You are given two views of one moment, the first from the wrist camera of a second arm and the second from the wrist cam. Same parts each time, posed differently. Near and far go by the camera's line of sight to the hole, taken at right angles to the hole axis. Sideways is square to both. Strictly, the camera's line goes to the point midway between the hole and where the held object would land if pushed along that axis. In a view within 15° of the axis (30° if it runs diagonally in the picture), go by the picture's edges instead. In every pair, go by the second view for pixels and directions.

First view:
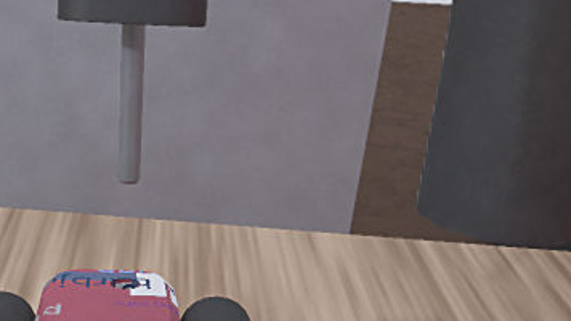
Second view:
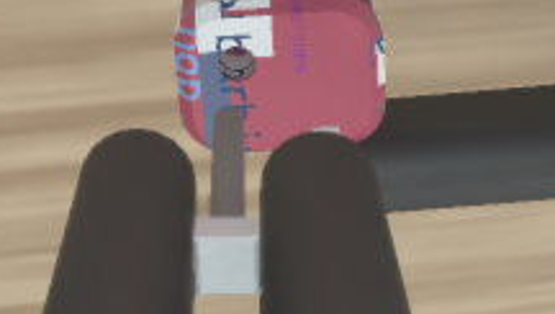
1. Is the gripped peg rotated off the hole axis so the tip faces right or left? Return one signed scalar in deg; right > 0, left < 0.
0

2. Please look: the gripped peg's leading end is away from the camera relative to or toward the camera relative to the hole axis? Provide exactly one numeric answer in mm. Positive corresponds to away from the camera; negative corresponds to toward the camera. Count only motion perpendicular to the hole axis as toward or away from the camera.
0.0
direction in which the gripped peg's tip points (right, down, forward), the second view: [0.02, -0.24, 0.97]

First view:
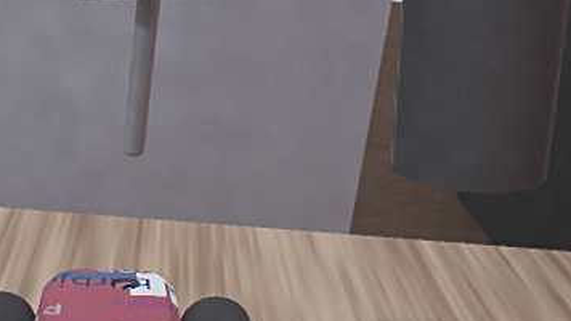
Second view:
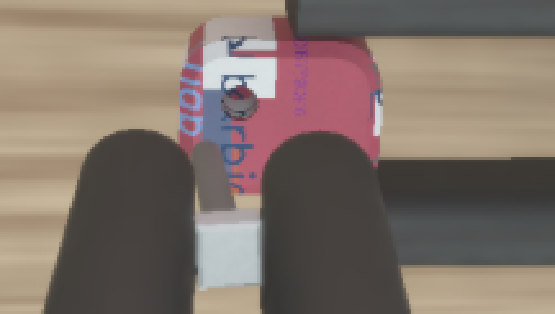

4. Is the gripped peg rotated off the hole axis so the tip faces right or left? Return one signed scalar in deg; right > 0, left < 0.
-5

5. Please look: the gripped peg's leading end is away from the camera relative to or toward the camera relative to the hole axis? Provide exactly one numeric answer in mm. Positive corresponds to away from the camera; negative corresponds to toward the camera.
-0.8
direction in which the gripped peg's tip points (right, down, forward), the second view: [-0.07, -0.08, 0.99]

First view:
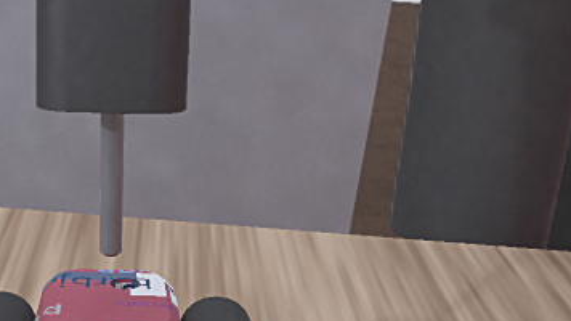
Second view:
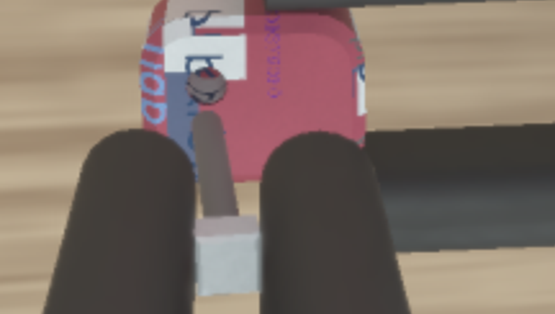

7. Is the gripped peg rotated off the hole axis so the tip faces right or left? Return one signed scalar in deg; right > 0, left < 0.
-5

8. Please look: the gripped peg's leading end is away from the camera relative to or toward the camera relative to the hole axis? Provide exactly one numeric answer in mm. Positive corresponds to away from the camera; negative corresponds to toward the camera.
2.8
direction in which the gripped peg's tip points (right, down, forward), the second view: [-0.07, -0.23, 0.97]

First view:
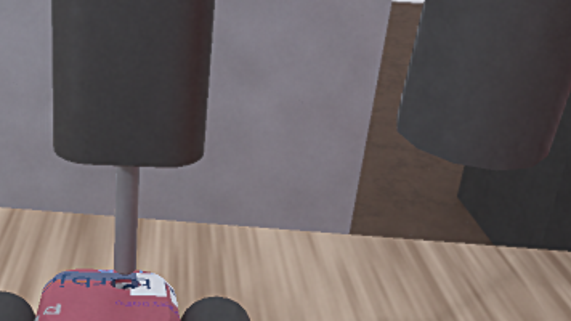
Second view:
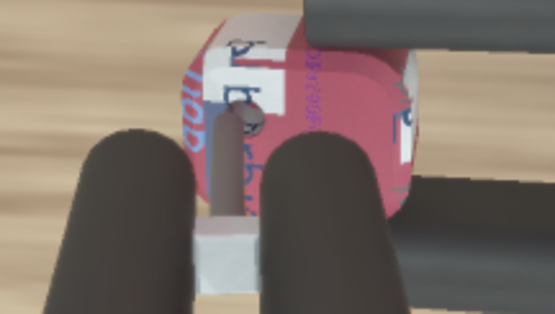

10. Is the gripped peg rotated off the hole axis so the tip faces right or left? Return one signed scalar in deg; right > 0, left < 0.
-11

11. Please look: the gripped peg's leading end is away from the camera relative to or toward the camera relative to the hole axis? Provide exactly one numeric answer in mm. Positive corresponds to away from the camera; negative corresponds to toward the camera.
1.0
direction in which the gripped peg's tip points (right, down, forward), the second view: [0.02, -0.22, 0.97]

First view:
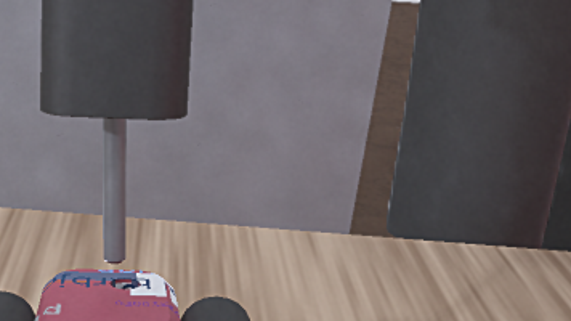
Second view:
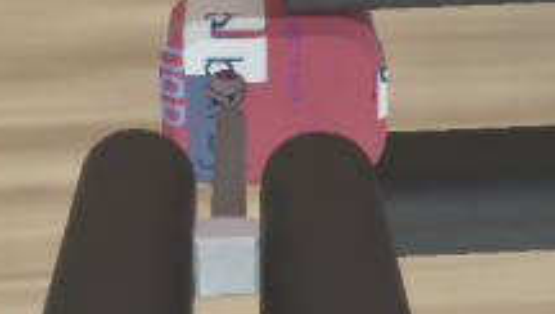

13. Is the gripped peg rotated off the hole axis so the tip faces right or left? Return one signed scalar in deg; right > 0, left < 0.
0

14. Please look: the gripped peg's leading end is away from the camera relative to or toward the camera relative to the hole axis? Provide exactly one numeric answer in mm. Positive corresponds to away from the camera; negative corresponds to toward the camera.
2.1
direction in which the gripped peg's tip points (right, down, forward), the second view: [0.03, -0.26, 0.97]

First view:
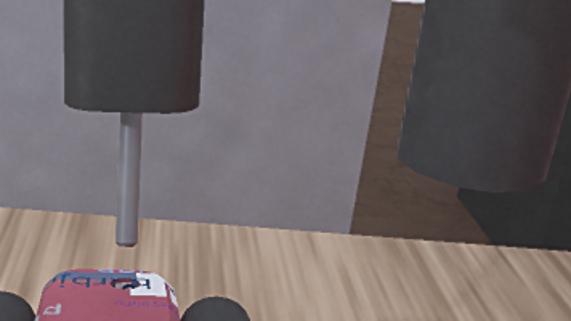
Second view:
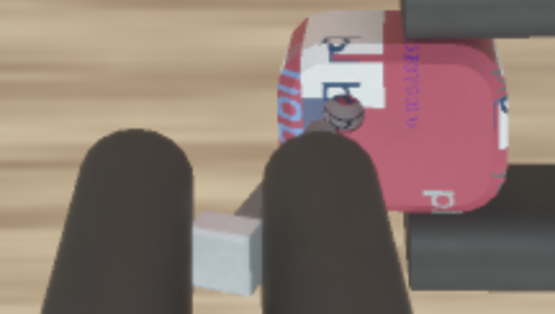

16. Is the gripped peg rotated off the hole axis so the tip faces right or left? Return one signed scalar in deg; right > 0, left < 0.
14

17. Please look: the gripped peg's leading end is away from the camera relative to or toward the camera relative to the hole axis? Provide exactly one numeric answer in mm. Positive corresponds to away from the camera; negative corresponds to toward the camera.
0.3
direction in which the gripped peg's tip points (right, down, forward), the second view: [0.39, -0.20, 0.90]
